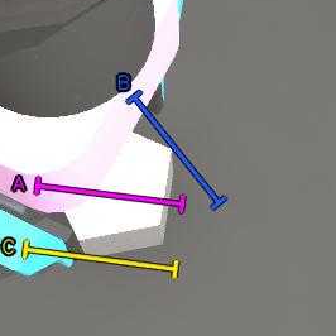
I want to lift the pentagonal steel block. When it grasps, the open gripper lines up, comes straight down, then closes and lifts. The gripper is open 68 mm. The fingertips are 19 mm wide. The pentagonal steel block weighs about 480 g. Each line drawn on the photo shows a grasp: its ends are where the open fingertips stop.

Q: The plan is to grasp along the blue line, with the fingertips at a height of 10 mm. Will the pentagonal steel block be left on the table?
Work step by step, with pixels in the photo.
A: Open fingertips: (134, 97) and (218, 202)
Way in: clear.
The fingers overlap it by 19 mm from their tips.
They meet a corner or a slope.
That's too steep for friction to hold.
Answer: Yes
